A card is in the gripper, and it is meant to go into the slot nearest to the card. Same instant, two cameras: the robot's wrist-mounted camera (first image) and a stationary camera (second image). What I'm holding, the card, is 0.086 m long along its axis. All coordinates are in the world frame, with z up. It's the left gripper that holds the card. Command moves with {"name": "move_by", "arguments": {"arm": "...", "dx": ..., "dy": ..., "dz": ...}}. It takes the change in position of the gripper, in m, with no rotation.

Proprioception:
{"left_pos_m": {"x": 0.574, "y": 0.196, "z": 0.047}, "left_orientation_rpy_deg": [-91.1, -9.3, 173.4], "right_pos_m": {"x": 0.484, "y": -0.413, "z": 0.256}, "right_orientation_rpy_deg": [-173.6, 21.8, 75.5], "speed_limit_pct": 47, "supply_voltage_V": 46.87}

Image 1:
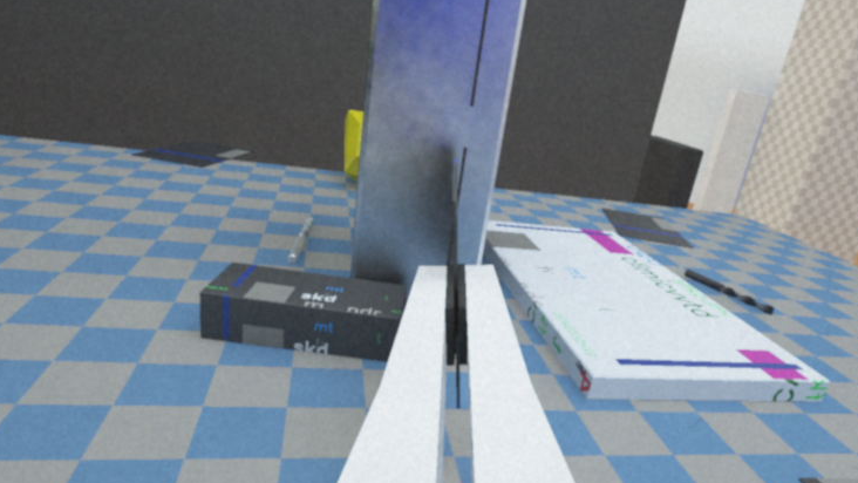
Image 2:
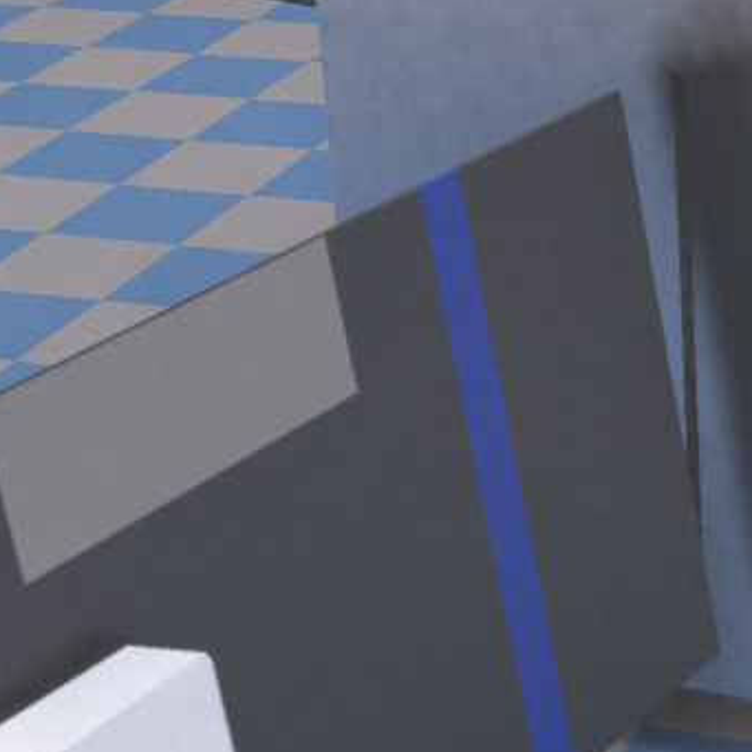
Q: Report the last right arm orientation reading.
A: [-173.6, 21.8, 75.5]
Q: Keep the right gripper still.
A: {"name": "move_by", "arguments": {"arm": "right", "dx": 0.000, "dy": 0.000, "dz": 0.000}}
